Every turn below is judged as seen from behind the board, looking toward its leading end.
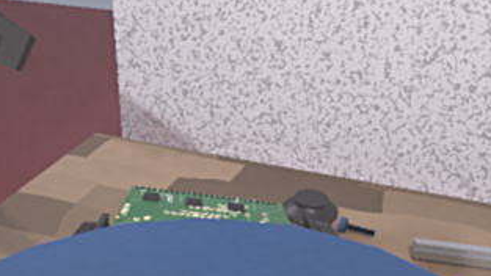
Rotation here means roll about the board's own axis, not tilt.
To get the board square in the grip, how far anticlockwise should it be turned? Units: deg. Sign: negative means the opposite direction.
7
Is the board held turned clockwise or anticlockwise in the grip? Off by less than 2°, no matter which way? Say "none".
clockwise
